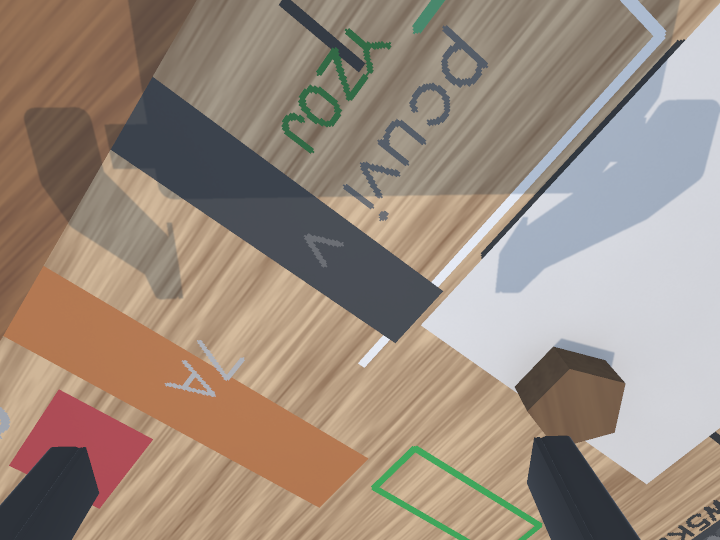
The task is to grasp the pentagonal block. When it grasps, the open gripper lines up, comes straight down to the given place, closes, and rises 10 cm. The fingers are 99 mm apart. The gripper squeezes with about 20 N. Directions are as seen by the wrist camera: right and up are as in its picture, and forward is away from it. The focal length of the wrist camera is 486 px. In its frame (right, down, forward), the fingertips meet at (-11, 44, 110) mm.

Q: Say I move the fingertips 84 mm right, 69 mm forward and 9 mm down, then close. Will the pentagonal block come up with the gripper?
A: Yes.

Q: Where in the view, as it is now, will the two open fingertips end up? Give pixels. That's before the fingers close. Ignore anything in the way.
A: (424, 417) and (691, 411)

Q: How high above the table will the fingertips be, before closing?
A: 9 mm

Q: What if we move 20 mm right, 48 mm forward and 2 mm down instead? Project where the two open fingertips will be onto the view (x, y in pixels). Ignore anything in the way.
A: (236, 414) and (539, 407)

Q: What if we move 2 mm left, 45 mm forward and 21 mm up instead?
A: (165, 346) and (475, 340)

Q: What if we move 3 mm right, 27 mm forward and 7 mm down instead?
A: (156, 455) and (506, 447)
